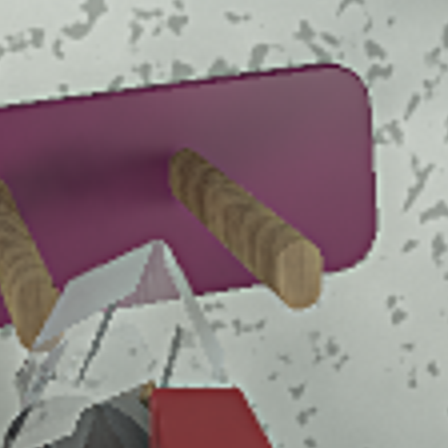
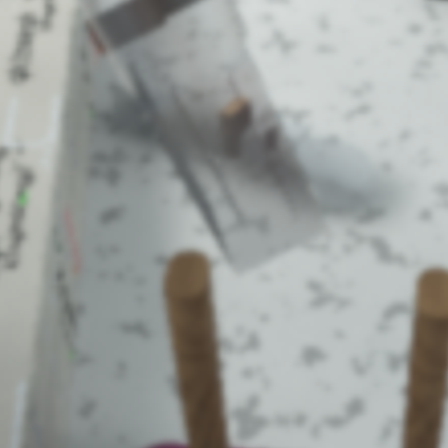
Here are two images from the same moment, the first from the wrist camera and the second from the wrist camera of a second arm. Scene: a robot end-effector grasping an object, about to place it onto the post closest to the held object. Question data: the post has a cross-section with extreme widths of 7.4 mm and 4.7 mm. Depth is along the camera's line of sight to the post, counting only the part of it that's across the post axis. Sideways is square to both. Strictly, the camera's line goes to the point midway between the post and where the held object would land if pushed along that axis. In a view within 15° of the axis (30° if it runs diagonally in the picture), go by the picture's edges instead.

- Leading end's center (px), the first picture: [146, 319]
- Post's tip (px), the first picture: [38, 318]
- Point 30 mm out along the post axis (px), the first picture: [89, 442]
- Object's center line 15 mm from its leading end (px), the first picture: [122, 387]
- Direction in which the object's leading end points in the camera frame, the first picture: [0.19, -0.27, 0.94]
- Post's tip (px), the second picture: [186, 272]
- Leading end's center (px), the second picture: [269, 218]
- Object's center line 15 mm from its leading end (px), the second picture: [209, 101]
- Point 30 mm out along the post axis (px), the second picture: [153, 24]
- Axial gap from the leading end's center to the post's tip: 7.7 mm
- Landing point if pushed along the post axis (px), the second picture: [272, 273]
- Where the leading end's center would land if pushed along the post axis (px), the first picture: [130, 295]
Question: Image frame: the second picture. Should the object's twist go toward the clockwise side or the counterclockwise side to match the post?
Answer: clockwise
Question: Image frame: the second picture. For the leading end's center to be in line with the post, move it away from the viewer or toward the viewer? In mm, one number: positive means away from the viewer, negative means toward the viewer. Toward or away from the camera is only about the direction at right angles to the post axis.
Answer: 1.3
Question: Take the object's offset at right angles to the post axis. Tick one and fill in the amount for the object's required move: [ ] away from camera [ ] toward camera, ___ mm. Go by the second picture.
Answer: Away from camera, 1.3 mm
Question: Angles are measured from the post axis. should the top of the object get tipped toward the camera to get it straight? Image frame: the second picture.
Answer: yes
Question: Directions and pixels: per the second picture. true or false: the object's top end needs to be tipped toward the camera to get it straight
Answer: true
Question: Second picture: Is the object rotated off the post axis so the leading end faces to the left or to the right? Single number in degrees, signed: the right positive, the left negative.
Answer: 19
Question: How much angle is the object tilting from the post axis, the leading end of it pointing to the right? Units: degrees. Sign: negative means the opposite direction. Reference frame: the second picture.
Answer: 19
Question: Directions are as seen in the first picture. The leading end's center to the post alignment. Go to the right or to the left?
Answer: Left
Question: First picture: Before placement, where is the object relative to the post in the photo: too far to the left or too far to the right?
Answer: It's too far to the right.
